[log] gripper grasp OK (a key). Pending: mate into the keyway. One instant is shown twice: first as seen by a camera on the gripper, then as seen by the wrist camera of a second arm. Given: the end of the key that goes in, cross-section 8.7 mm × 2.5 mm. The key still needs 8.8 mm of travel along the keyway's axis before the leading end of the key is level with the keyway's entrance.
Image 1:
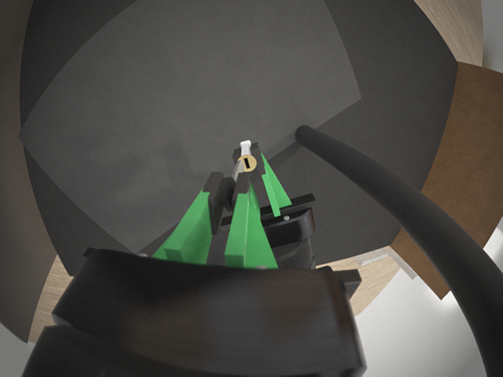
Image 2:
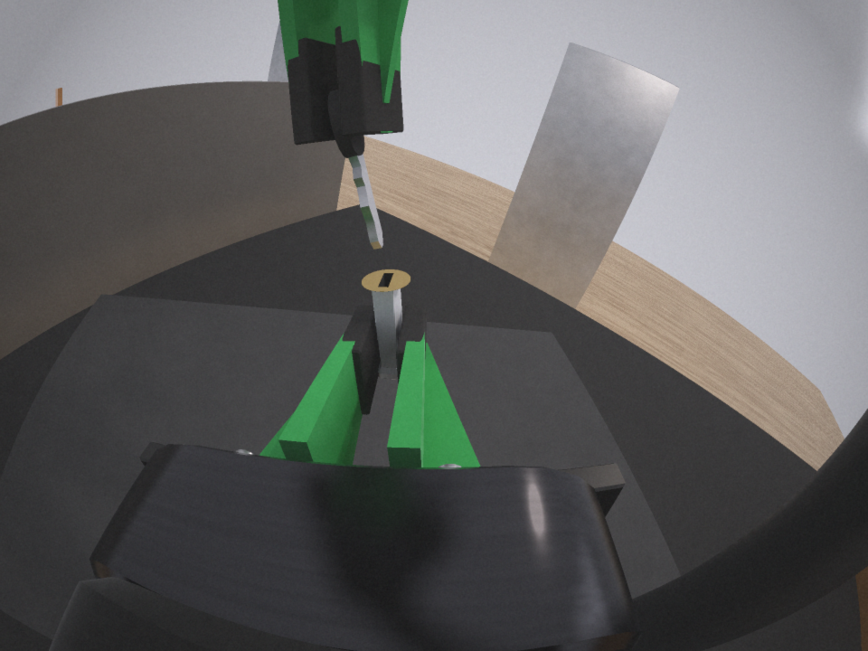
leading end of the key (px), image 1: (242, 163)
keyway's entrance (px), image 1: (246, 163)
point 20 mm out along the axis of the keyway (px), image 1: (246, 175)
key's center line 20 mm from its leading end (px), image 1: (236, 178)
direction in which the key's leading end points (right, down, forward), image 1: [0.13, -0.56, 0.82]
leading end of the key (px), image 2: (378, 246)
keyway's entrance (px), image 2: (386, 280)
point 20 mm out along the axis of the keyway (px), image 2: (381, 215)
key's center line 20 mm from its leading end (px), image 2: (362, 183)
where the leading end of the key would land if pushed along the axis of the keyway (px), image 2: (380, 273)
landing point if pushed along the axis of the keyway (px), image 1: (242, 159)
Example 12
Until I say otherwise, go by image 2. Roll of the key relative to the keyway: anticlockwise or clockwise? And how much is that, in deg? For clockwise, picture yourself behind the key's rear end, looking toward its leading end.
4 degrees anticlockwise
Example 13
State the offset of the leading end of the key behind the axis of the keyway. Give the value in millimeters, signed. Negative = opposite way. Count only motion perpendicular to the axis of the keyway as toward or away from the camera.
4.9
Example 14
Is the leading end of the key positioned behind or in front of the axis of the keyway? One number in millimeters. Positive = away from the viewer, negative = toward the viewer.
4.9
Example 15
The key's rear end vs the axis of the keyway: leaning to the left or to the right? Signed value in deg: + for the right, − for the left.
-9
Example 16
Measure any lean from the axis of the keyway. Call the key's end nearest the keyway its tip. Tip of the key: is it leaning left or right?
Right.
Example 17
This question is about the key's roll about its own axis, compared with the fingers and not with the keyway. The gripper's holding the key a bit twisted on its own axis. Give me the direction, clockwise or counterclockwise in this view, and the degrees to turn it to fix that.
Clockwise, 19°
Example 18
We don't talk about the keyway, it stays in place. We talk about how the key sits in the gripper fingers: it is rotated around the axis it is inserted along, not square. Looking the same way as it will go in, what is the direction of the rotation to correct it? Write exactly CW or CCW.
CW
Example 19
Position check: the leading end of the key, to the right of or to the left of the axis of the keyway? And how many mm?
1.4 mm left
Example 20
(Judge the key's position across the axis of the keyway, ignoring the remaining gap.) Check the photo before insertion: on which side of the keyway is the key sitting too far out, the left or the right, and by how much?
The left, 1.4 mm
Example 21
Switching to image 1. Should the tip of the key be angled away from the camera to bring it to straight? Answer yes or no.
yes
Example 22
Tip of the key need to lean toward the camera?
No
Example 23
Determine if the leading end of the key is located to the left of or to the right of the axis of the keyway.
left
